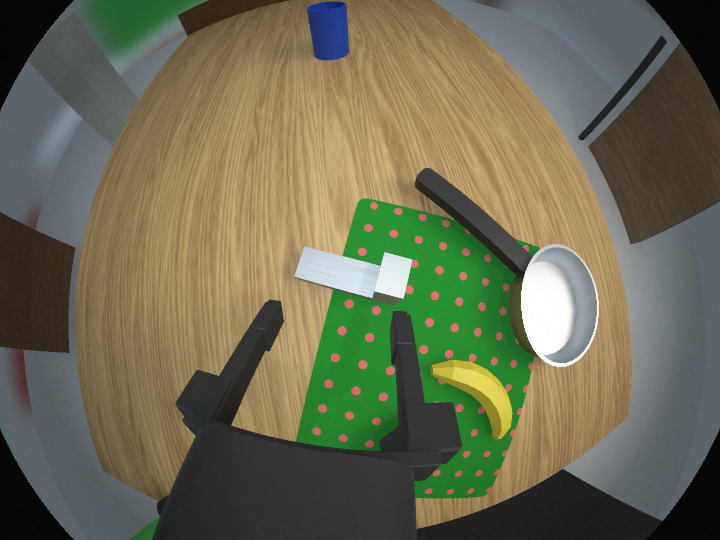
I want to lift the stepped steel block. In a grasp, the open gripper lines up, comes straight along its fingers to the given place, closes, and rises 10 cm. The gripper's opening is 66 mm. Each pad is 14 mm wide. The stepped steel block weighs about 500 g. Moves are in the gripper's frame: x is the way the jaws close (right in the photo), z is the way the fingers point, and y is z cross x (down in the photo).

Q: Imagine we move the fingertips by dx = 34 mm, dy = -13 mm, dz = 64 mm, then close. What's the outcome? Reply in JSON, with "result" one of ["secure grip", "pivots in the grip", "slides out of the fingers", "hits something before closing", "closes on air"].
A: {"result": "secure grip"}
